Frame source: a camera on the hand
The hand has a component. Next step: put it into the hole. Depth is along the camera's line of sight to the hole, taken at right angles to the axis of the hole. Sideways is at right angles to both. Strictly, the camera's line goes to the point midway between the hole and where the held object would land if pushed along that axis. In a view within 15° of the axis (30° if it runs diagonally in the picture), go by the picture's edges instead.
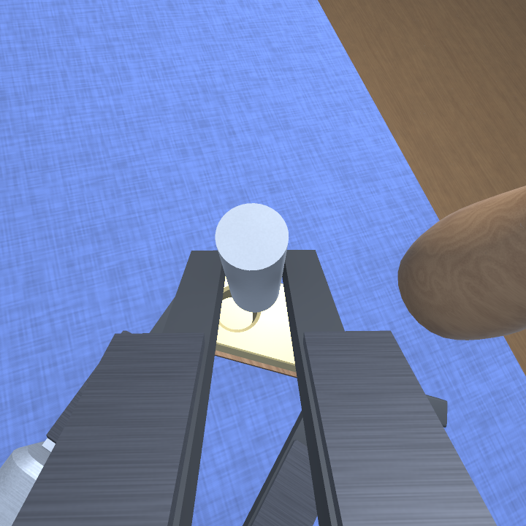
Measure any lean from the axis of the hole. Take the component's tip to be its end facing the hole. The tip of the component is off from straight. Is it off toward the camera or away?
away

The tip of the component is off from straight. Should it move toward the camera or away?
toward

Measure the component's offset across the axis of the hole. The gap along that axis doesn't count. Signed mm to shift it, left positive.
4.5 mm

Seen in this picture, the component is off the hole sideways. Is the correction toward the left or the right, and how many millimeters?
Toward the left, 4.5 mm

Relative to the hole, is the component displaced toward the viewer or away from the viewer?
Away from the viewer

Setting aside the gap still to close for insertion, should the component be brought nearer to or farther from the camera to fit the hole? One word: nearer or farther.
nearer

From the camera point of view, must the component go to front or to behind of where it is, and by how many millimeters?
To front, 2.8 mm

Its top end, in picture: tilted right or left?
left

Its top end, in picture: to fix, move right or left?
right

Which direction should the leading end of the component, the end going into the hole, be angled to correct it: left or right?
left
